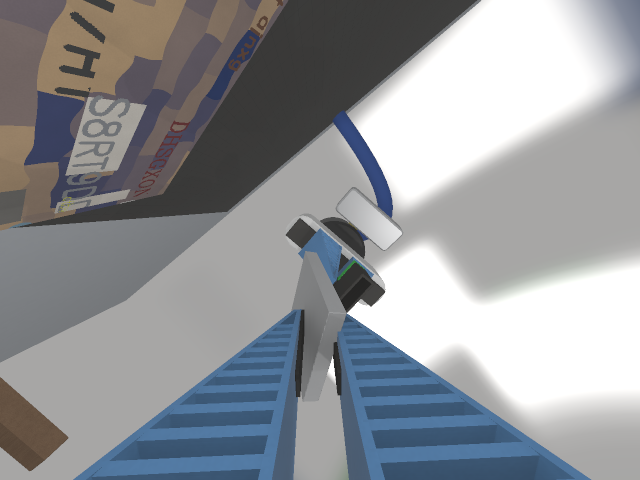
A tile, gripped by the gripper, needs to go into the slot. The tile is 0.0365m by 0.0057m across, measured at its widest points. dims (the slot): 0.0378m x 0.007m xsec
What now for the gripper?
Swing the tile's tail end 7° left and 8° towards the camera, pivoting on its leading end. Roll it 28° clockwise, as seen from its tail end. Shift the tile 20.6 mm right and 22.4 mm away from the camera. Then guide it straight in.

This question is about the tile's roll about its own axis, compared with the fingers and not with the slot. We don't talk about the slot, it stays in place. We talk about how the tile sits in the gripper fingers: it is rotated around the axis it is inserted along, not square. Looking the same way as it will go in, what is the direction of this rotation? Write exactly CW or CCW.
CW

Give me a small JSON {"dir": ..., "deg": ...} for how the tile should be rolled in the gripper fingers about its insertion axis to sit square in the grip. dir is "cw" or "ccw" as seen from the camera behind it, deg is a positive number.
{"dir": "ccw", "deg": 15}
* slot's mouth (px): [345, 304]
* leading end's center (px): [302, 284]
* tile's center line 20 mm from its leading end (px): [309, 309]
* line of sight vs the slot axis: 31°
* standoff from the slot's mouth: 11.8 mm
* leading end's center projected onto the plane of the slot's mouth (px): [303, 275]
